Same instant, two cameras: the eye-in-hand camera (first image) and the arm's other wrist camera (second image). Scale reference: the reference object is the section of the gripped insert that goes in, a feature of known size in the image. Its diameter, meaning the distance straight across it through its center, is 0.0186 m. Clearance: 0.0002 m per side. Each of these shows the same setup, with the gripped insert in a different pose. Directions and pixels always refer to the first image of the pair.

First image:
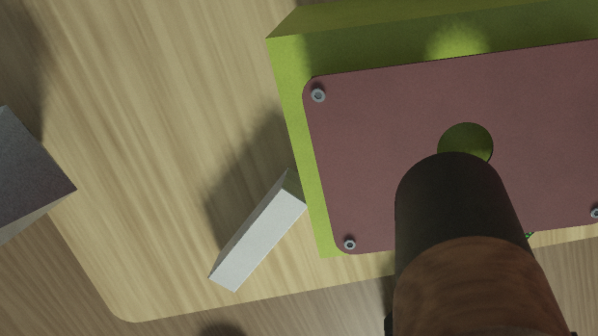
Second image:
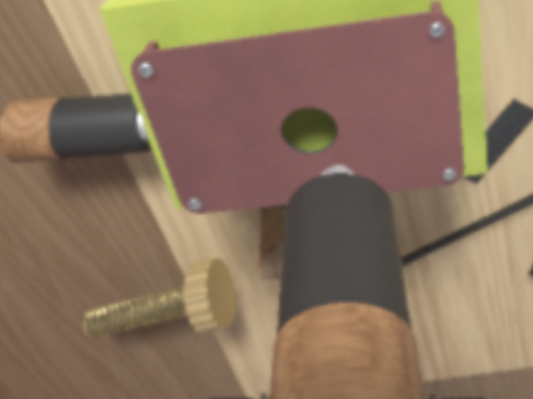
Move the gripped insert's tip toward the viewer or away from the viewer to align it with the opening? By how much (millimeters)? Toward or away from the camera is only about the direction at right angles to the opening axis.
3.9 mm away

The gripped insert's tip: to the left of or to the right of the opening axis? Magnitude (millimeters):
8.8 mm left

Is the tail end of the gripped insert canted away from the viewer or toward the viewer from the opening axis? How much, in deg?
0.6° toward

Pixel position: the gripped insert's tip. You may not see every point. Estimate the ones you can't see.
[444, 176]

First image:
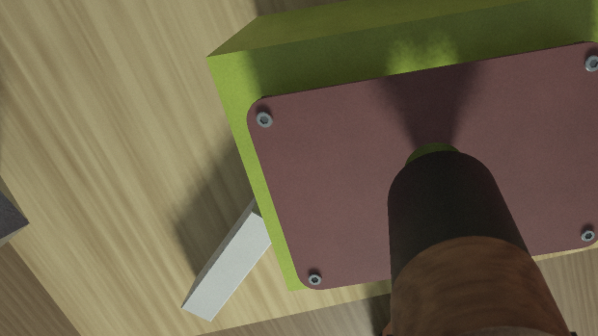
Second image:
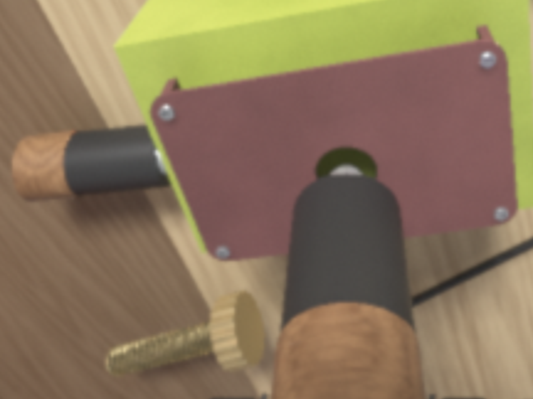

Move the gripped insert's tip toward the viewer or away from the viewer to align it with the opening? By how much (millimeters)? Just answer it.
0.0 mm

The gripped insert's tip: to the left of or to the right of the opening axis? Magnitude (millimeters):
0.0 mm

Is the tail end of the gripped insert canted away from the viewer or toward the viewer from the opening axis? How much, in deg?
0.2° away

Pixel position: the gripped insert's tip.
[436, 175]
